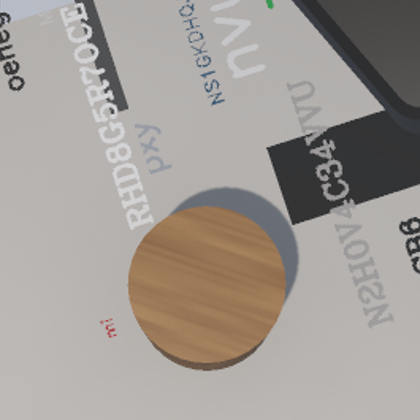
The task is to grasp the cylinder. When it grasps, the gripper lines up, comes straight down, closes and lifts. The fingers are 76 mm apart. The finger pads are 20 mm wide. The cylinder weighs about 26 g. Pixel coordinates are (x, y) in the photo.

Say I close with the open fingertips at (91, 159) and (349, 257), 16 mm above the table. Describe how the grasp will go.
A finger catches its edge, and pushes it aside.
